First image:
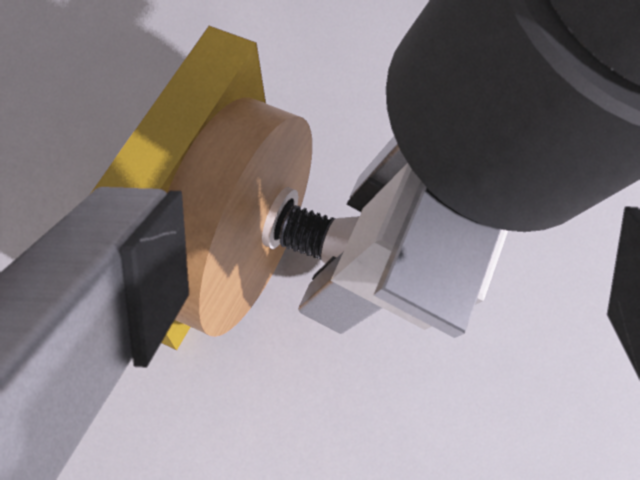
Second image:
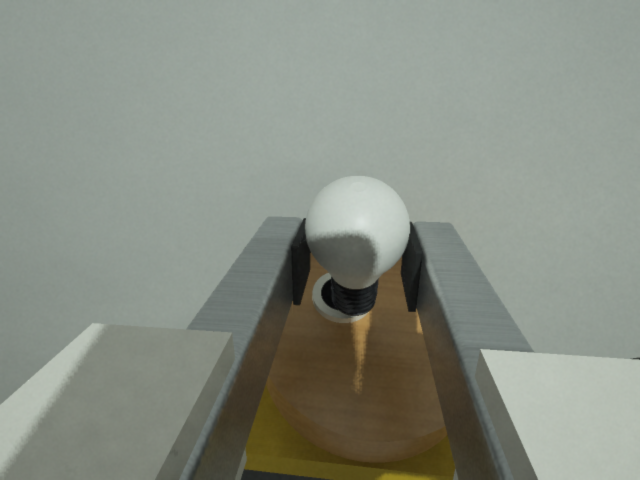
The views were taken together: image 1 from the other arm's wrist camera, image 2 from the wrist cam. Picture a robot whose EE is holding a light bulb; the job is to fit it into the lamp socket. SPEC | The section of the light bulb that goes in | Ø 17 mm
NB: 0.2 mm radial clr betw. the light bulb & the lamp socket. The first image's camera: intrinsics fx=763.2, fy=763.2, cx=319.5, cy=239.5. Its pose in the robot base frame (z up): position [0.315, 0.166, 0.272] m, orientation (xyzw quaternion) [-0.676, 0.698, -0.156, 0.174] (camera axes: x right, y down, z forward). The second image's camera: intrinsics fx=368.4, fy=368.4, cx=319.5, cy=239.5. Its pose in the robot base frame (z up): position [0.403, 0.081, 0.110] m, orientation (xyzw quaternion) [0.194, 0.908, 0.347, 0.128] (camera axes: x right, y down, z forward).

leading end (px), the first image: (288, 225)
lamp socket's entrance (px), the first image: (284, 219)
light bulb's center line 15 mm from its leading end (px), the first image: (325, 238)
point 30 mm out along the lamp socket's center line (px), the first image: (356, 249)
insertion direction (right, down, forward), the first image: [-0.90, -0.37, 0.22]
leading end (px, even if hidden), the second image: (353, 298)
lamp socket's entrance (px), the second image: (342, 293)
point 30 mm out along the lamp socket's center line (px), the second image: (347, 237)
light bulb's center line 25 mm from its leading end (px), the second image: (355, 253)
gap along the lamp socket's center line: 0.0043 m
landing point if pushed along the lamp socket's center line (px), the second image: (353, 305)
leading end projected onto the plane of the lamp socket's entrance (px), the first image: (277, 221)

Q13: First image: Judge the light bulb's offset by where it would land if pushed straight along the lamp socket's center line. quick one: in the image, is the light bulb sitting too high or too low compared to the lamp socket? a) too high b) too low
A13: b

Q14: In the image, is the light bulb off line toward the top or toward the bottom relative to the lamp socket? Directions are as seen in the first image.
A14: Toward the bottom

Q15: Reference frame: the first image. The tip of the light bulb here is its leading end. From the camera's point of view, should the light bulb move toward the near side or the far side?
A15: Toward the far side.

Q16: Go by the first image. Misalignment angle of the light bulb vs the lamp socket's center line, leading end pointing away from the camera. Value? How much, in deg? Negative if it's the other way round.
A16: +1

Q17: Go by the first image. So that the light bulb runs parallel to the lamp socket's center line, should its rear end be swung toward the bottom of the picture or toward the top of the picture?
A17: down

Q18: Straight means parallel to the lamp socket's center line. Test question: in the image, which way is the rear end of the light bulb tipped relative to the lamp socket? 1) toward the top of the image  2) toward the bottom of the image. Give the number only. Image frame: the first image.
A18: 1

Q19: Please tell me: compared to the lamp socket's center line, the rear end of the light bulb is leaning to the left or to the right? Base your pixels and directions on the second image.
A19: left

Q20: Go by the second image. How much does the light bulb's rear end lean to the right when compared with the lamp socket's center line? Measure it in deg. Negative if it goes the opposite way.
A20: -3
